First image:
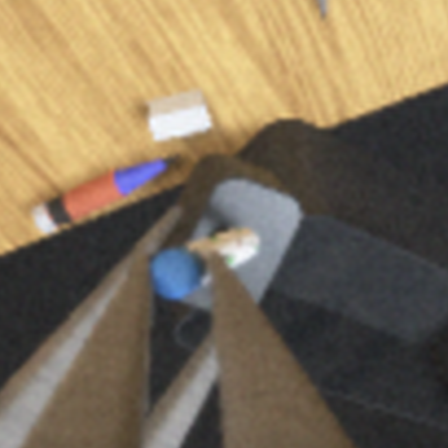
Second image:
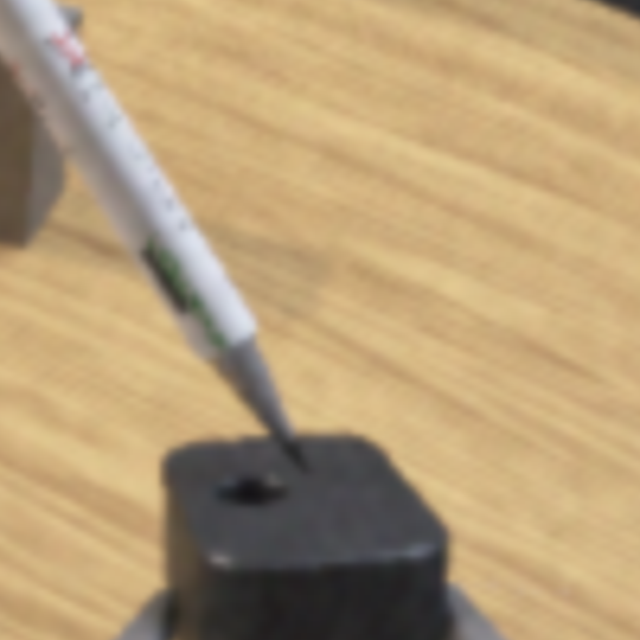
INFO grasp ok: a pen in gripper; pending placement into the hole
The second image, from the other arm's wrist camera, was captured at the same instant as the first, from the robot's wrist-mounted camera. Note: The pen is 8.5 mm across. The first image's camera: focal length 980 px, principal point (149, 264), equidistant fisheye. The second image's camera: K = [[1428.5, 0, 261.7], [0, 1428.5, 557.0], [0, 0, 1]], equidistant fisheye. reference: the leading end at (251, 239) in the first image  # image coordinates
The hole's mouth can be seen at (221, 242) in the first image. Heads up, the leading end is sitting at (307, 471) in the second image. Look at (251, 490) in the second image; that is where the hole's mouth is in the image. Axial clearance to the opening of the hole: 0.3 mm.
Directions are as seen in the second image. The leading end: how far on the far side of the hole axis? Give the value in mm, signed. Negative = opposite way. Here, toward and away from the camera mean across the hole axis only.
5.6

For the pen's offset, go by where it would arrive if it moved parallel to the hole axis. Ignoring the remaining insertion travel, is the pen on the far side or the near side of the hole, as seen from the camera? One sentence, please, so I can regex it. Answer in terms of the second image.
It is on the far side.

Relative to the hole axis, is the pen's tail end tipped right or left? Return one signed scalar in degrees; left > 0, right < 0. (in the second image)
31.2

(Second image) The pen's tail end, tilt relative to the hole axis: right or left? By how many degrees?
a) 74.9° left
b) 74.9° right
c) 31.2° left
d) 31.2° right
c

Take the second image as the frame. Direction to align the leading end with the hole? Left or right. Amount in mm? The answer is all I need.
left, 7.2 mm

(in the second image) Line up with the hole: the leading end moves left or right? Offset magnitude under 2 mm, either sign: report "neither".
left
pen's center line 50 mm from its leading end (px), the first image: (229, 249)
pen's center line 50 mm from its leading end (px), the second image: (97, 139)
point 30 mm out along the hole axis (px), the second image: (250, 254)
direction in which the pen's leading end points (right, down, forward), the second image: [0.52, 0.80, 0.30]
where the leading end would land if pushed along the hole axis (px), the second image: (307, 474)
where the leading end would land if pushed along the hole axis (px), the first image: (250, 239)
